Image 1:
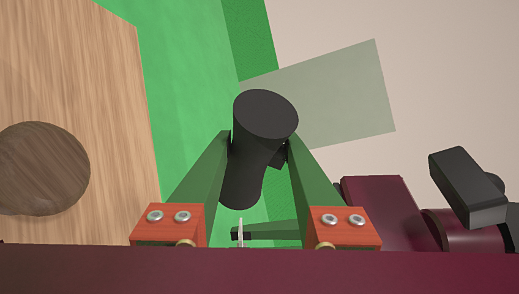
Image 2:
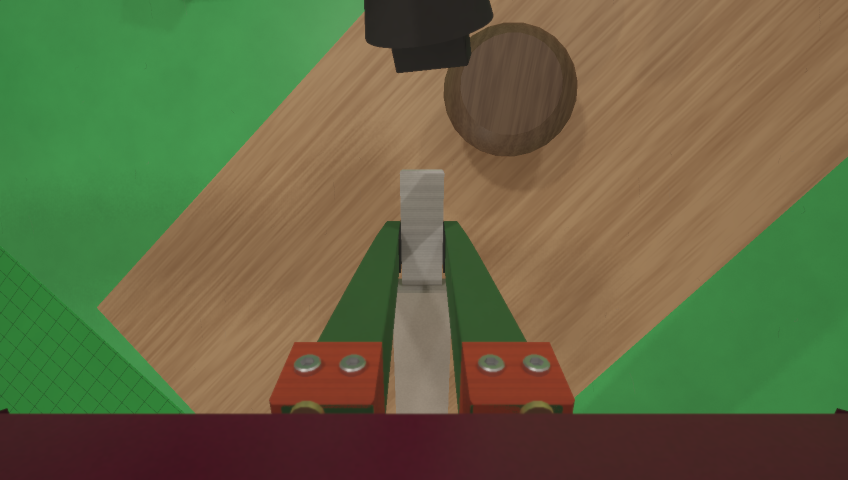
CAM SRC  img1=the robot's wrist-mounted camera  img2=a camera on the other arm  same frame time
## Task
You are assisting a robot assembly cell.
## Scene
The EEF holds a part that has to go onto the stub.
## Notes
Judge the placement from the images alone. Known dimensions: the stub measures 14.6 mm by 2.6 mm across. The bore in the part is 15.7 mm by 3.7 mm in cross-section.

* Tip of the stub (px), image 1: (240, 224)
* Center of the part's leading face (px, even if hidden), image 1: (234, 194)
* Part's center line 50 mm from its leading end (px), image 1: (250, 153)
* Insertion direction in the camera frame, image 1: [-0.02, 0.77, 0.64]
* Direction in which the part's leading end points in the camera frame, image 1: [-0.26, 0.62, 0.74]
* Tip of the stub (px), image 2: (422, 170)
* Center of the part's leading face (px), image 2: (434, 63)
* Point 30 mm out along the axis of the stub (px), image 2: (422, 73)
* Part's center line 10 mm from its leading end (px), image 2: (428, 29)
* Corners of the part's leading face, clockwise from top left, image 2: (403, 61), (471, 53), (468, 66), (395, 73)
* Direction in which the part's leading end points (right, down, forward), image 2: [0.17, 0.75, 0.64]
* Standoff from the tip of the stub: 32 mm
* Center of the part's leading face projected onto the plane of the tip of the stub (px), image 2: (432, 167)
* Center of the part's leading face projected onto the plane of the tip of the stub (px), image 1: (236, 220)
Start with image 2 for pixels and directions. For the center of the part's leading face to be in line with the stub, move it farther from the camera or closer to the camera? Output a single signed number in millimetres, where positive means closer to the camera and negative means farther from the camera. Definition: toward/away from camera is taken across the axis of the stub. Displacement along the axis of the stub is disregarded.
4
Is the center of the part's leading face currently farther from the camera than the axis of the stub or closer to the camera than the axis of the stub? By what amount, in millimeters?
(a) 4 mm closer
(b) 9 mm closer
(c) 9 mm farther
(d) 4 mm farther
d
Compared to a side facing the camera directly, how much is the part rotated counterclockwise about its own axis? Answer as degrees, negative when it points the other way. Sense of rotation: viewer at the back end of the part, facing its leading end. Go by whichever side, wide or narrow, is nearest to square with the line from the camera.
-13
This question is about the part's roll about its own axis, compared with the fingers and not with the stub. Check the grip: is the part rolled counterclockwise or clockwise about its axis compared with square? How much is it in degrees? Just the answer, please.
Clockwise, 13 degrees
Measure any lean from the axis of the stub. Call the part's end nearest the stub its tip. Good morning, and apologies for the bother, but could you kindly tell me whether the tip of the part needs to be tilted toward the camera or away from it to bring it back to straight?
Toward
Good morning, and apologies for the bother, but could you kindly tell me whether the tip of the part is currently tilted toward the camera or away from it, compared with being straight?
Away
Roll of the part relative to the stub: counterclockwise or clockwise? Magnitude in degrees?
Clockwise, 12 degrees
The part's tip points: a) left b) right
b
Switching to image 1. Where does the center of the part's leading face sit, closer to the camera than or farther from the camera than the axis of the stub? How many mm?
Farther, 4 mm
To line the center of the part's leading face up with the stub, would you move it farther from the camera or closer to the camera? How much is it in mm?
Closer, 4 mm
